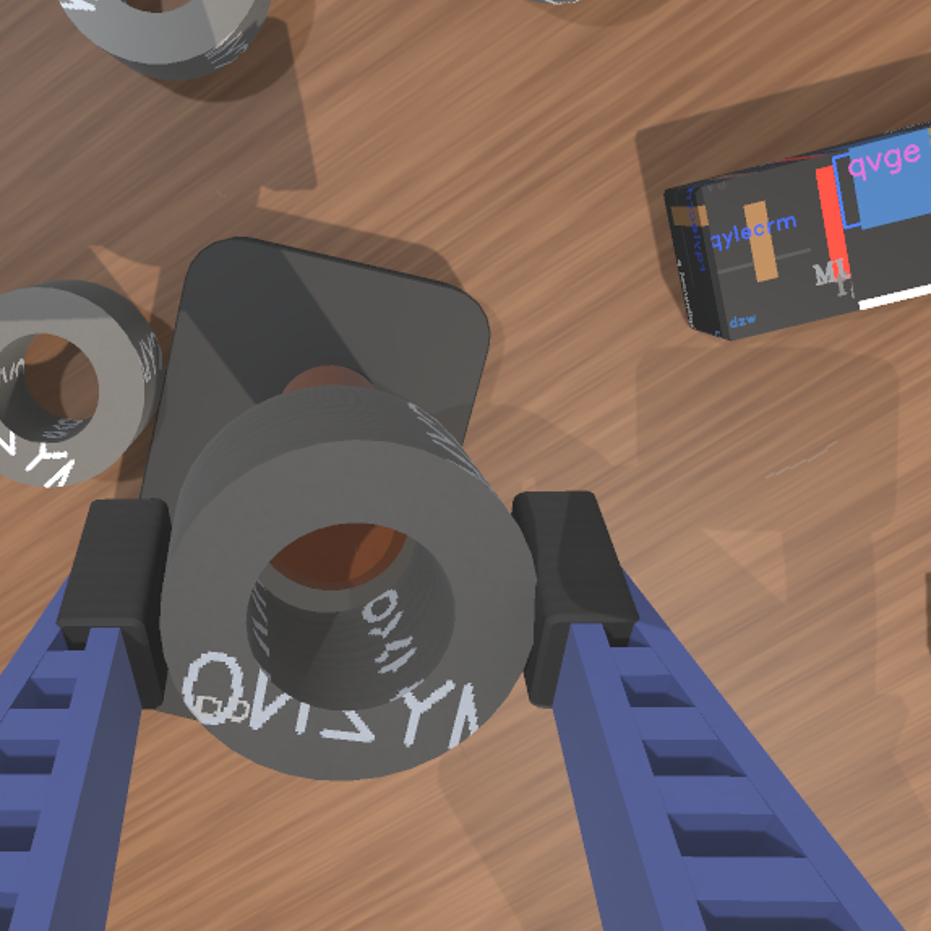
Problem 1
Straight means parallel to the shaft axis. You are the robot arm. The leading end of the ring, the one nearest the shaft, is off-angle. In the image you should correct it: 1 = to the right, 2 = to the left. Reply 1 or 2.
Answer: 1
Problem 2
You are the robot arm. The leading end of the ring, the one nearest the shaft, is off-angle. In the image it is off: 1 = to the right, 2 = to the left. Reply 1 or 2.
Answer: 2
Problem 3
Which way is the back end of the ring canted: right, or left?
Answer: It's canted right.
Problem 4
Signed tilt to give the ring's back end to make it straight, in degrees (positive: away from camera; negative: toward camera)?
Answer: -5°
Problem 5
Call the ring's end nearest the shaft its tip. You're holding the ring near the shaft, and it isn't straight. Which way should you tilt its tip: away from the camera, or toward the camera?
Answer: away
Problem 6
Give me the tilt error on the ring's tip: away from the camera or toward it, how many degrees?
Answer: Toward the camera, 5°
